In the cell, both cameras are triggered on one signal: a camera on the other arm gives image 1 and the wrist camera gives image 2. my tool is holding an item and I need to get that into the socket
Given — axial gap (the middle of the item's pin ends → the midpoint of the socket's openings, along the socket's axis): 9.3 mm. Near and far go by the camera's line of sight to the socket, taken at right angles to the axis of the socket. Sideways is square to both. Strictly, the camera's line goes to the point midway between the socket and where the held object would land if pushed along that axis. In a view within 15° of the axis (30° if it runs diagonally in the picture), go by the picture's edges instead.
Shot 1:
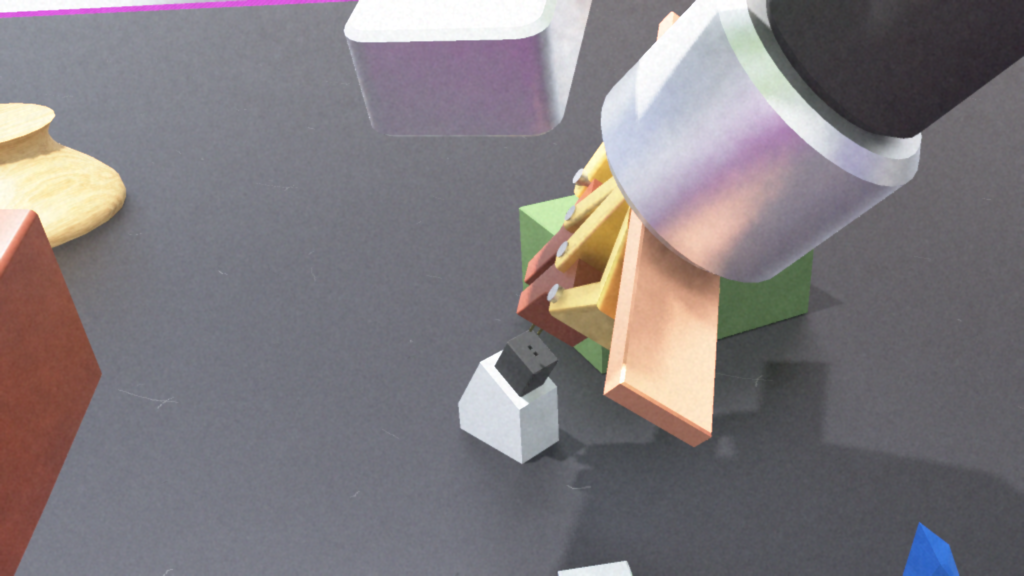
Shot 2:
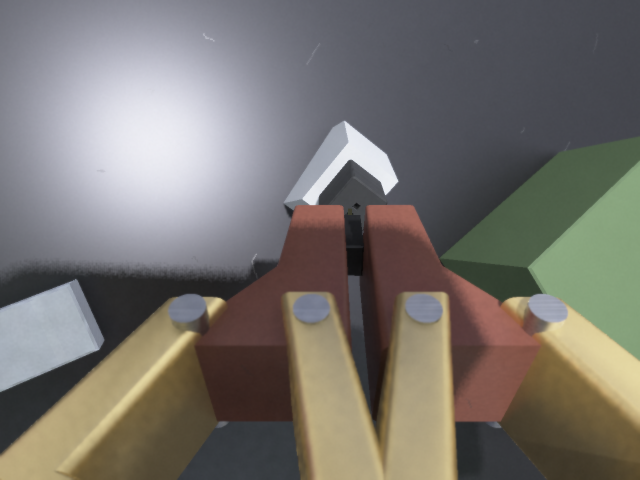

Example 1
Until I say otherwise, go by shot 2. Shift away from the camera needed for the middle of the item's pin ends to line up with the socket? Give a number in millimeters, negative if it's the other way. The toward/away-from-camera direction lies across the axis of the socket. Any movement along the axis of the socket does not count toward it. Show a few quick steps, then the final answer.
Shot 2: leading end at [349, 215], socket at [352, 210]
Shot 1: leading end at [534, 332], socket at [533, 350]
Let g be the gap along the axis, d the offset away from shot 2's camera, and s the offset to the right in shot 2
s ≈ -0.9 mm
In shot 2 it looks 0.9 mm out along the axis: 0.4 g + 0.92 d + 0.01 s = 0.9
In shot 1 it looks 4.6 mm out along the axis: 0.65 g + 0.3 d + 0.69 s = 4.6
Solving: g = 9.5 mm, d = -3.1 mm
Answer: 3.1
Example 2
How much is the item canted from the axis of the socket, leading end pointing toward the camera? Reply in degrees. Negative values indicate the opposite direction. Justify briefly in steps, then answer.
If it were straight, the item would be seen about 24° from end-on
It's seen about 26° from end-on
Its back end leans 26 - 24 = 2° away from the camera, so its leading end points toward the camera
Answer: 2
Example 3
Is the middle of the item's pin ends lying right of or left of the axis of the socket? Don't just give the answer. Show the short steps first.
Leading end at [349, 215], socket at [352, 210]
Gap along the axis ≈ 9.3 mm
Pushed straight in, it lands at [347, 198]
Its miss has a component of 3.9 px left
Scale that way ≈ 4.42 px/mm
Offset = 3.9 / 4.42 = 0.9 mm
Answer: Left
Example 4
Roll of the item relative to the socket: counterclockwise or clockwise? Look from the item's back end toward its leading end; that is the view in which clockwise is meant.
Counterclockwise
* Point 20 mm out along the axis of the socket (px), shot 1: [557, 310]
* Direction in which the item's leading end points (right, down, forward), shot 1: [-0.35, 0.58, 0.73]
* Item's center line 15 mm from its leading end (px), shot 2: [352, 252]
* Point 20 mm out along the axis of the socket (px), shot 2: [359, 252]
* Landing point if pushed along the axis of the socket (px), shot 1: [523, 350]
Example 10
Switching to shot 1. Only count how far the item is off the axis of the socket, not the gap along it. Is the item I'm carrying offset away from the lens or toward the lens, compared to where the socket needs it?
It's offset toward the lens.
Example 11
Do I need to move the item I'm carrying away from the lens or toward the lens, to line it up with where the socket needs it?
I need to move it away from the lens.
